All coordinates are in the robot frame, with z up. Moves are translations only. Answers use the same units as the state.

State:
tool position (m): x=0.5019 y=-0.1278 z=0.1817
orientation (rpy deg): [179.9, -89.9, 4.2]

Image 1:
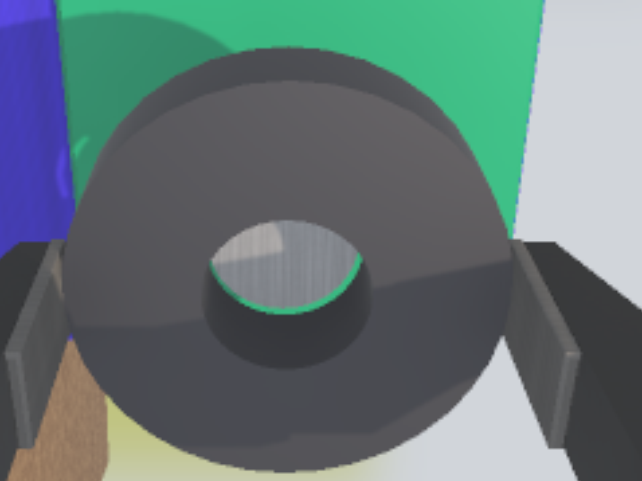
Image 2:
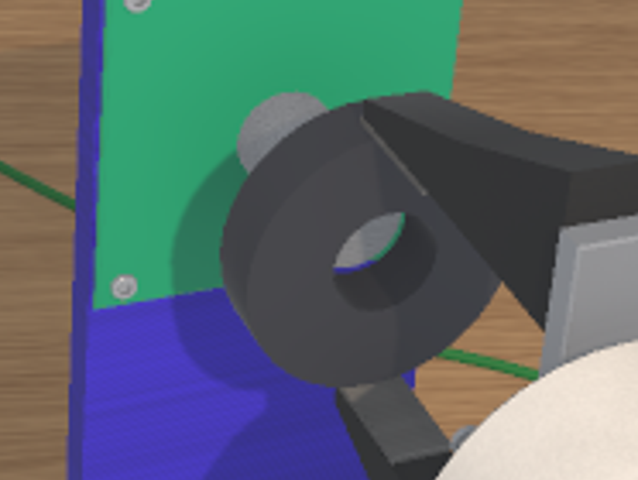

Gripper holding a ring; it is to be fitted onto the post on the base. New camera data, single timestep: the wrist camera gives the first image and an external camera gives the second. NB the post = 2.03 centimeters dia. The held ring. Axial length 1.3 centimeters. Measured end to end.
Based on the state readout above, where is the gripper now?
x=0.5019 y=-0.1278 z=0.1817
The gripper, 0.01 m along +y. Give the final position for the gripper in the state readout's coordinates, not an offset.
x=0.5019 y=-0.1178 z=0.1817
